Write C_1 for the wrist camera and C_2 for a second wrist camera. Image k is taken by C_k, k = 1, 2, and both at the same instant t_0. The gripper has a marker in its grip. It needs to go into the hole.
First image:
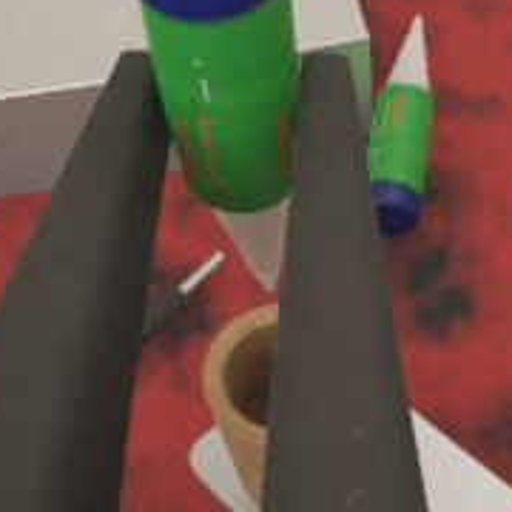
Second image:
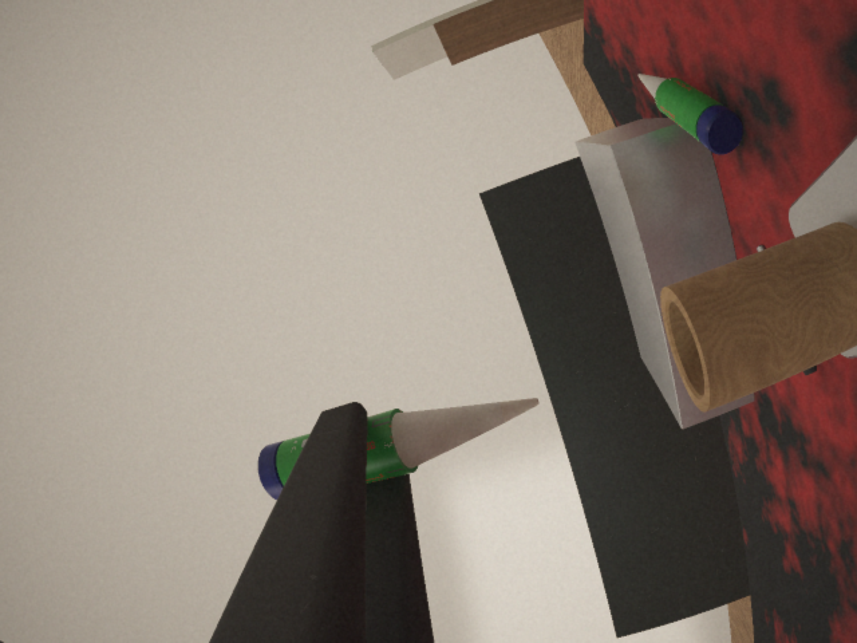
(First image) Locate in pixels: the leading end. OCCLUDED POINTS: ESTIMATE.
[270, 286]
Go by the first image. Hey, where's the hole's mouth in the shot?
[284, 373]
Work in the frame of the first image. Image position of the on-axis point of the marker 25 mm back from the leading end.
[254, 210]
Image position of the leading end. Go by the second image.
[538, 401]
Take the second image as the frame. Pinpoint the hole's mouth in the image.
[684, 349]
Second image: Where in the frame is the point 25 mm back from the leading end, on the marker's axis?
[449, 427]
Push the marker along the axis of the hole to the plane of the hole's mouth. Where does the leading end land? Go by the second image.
[685, 349]
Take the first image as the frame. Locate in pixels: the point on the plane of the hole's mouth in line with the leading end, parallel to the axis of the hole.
[289, 379]
